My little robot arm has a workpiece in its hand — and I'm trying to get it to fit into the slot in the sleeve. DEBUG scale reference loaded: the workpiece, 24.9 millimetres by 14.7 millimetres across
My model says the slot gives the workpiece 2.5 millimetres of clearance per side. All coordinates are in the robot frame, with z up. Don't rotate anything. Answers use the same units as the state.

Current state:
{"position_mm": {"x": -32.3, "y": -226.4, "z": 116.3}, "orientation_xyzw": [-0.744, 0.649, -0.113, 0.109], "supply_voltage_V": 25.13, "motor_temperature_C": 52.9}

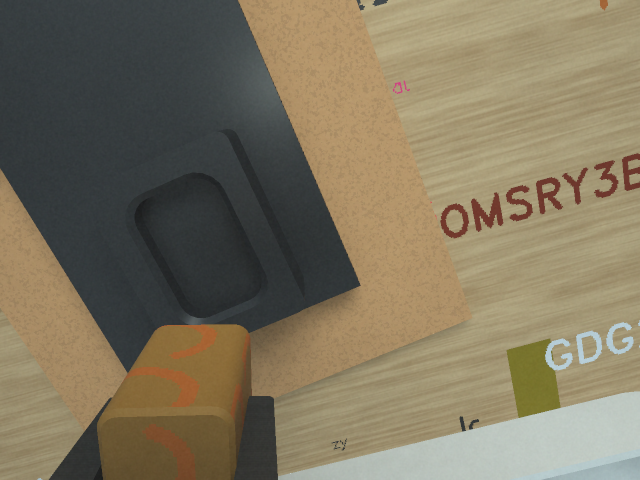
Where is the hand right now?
{"x": -32.3, "y": -226.4, "z": 116.3}
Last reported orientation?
[-0.744, 0.649, -0.113, 0.109]
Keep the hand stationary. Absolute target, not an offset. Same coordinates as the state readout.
{"x": -32.3, "y": -226.4, "z": 116.3}
